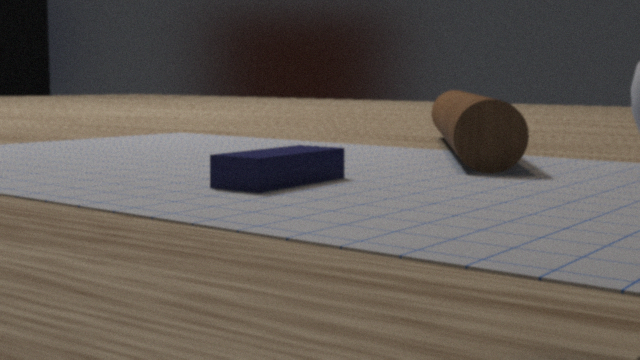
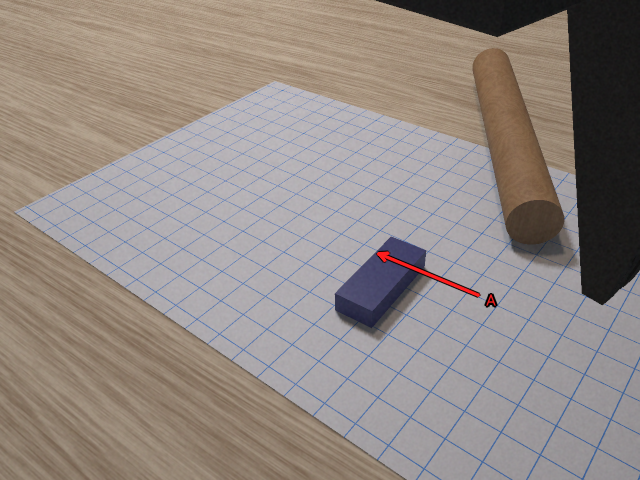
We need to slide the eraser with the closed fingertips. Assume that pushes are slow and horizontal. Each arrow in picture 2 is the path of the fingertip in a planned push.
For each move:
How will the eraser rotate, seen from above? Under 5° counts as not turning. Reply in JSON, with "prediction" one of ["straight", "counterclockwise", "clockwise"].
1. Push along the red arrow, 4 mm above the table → {"prediction": "counterclockwise"}
